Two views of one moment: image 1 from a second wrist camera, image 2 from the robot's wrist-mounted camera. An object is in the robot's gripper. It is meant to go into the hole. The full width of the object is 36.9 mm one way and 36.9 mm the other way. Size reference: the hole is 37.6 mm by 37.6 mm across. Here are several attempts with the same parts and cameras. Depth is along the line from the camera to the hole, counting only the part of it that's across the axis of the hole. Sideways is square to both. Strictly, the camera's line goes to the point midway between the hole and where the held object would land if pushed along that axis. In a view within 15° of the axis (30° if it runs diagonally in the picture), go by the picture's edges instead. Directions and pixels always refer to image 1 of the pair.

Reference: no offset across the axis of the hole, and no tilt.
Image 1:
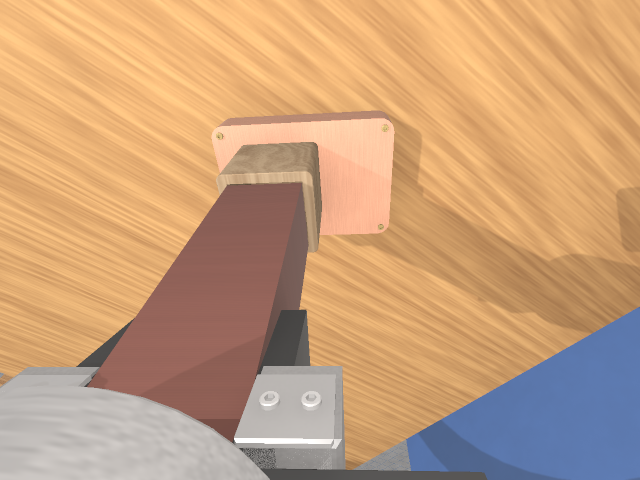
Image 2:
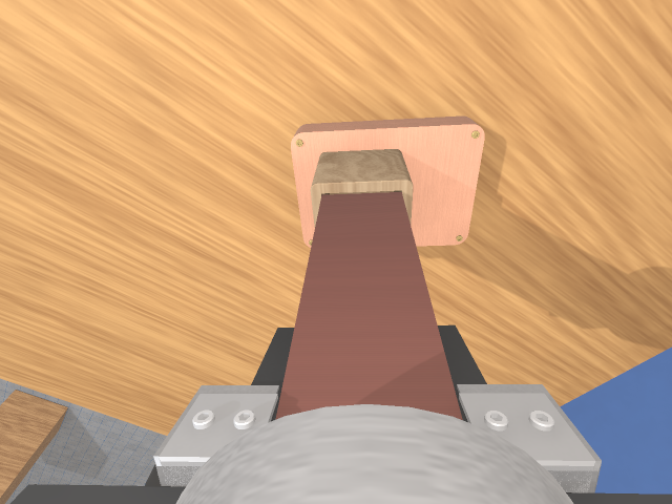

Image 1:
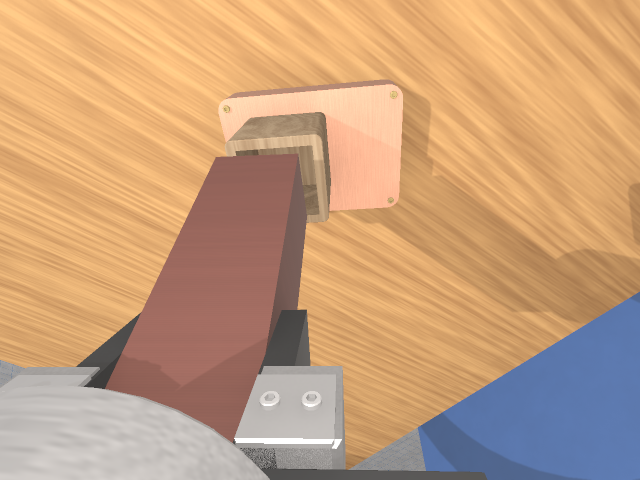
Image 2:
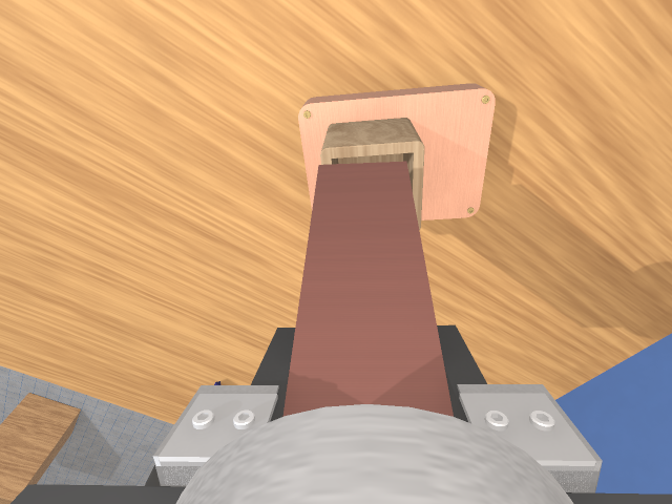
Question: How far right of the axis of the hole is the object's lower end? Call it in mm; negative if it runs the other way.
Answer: -5.8
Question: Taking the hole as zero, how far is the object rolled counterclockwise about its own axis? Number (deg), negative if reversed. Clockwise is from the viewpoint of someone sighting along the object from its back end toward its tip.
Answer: -2
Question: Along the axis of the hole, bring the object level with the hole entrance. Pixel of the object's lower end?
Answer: x=269, y=180
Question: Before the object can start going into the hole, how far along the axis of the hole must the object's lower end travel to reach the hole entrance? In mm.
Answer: 10.7 mm

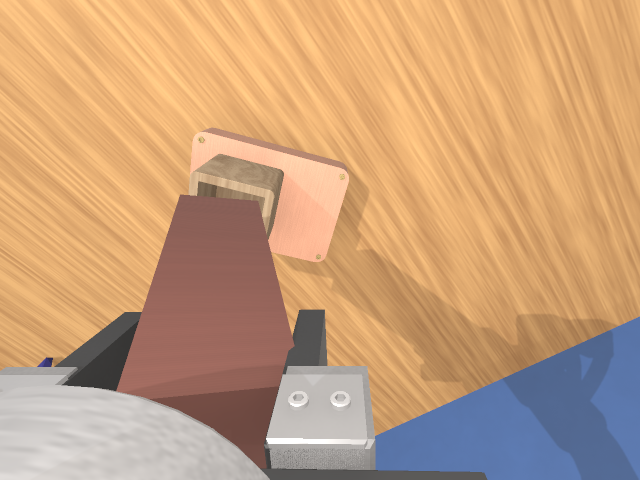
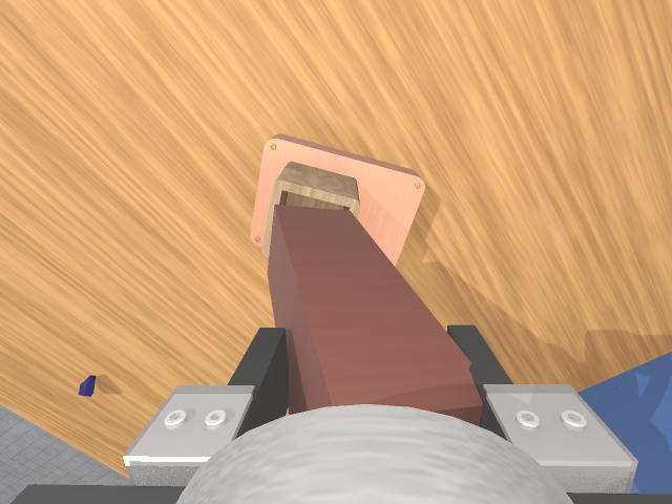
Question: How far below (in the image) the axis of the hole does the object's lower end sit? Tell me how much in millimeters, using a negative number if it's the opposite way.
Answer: -2.8
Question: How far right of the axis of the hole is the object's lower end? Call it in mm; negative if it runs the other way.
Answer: 1.8
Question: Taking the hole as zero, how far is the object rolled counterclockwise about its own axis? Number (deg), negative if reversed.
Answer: 4
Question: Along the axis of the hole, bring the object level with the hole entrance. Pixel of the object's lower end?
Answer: x=230, y=214
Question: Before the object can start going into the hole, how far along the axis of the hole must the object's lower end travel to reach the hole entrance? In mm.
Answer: 22.6 mm

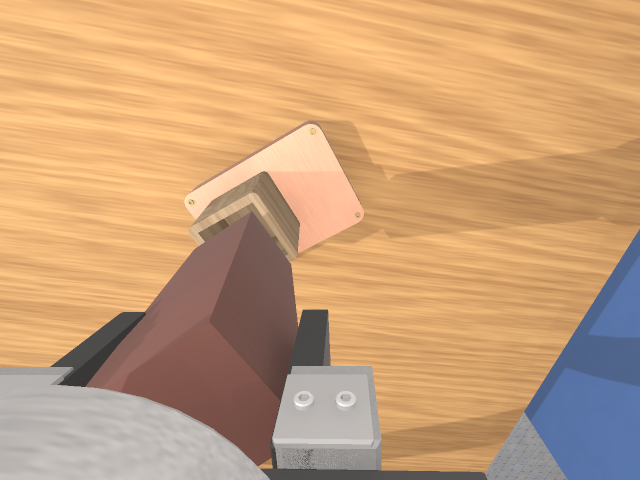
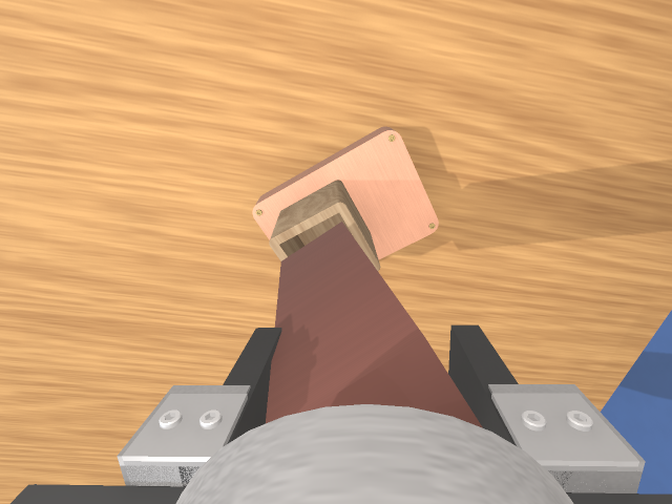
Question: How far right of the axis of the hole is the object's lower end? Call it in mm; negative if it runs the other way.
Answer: 2.7
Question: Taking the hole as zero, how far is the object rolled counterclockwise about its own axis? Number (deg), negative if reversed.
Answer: 3
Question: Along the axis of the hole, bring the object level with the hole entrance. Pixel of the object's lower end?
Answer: x=248, y=244
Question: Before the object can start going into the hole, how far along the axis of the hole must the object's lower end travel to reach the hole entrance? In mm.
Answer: 14.8 mm
